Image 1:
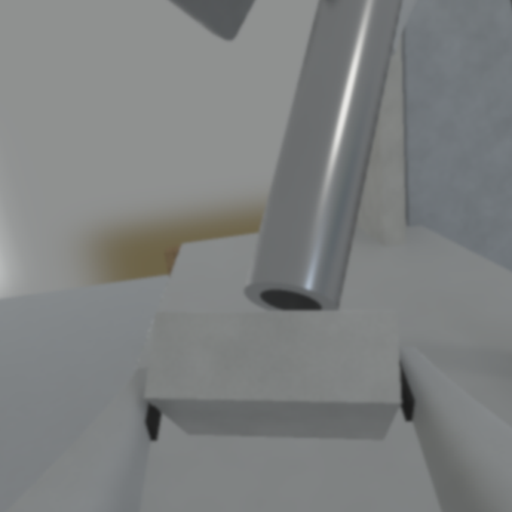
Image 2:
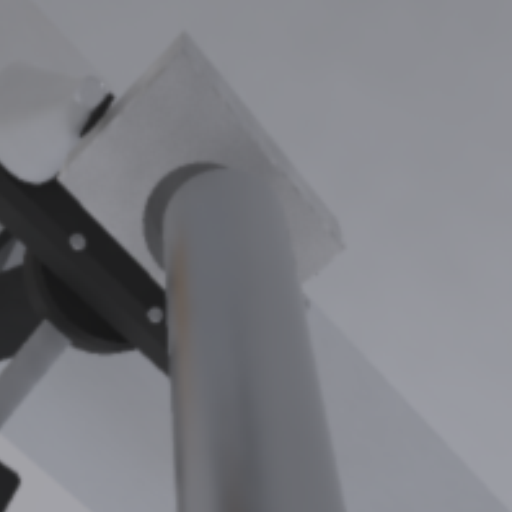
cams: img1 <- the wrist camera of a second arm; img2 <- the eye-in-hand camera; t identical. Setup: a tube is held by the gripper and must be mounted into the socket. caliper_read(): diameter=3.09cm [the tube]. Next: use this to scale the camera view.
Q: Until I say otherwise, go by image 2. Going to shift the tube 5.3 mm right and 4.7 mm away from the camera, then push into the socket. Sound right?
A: Not yet. That move goes the wrong way. Swing the tube's rear end 3 degrees left and 12 degrees toward the camera, pivoting on its tip. Move the tube 5.3 mm left and 4.7 mm away from the camera. Then slide it straight in.
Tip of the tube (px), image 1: [290, 302]
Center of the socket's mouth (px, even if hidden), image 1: [286, 337]
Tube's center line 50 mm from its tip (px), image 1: [321, 168]
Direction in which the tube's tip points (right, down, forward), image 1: [-0.23, 0.94, -0.25]
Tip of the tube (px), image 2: [225, 229]
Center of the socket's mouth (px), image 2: [204, 228]
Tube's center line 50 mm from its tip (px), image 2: [241, 355]
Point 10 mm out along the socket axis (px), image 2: [204, 241]
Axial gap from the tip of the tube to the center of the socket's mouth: 15.2 mm
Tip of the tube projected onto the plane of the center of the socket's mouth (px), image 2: [224, 210]
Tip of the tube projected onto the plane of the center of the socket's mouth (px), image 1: [289, 346]
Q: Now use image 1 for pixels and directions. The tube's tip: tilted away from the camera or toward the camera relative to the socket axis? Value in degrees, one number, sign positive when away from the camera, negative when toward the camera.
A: +7
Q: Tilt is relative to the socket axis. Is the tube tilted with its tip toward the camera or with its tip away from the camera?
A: It's tilted 7° with its tip away from the camera.
